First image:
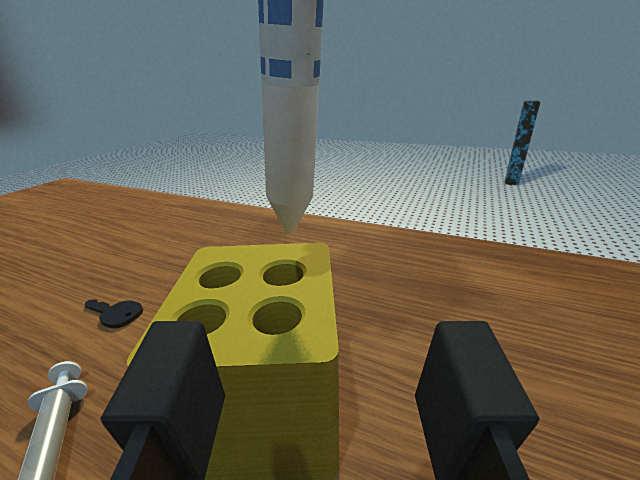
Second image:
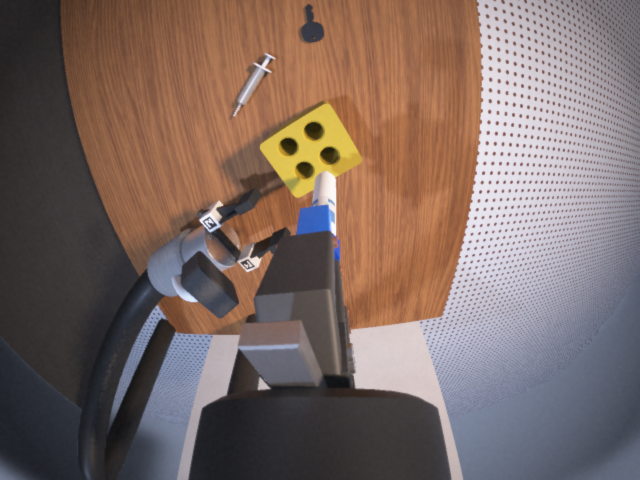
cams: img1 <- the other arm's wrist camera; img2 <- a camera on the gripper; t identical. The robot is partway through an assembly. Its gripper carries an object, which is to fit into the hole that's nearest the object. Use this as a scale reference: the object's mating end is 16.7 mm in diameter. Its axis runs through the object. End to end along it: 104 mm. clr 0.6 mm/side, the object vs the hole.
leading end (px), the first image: [289, 230]
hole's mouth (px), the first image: [282, 271]
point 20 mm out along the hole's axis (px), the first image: [278, 230]
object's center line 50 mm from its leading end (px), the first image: [290, 86]
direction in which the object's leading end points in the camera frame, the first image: [-0.06, 0.82, 0.56]
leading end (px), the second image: [325, 172]
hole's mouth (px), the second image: [329, 156]
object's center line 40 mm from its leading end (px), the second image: [324, 197]
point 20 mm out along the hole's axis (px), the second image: [330, 162]
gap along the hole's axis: 23.7 mm
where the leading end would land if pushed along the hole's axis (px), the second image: [324, 164]
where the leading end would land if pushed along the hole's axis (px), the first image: [293, 281]
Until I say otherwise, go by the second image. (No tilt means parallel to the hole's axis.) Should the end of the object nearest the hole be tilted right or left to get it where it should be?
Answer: left
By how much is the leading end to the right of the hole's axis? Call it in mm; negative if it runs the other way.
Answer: -5.0
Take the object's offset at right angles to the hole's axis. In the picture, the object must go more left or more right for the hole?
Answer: More right
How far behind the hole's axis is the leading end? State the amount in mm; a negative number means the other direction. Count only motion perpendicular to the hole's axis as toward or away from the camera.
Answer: 7.7
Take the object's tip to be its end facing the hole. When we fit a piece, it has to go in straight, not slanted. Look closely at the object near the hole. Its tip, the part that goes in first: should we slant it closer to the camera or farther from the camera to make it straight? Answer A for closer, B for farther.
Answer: B
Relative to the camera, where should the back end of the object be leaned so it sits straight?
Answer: Toward the camera
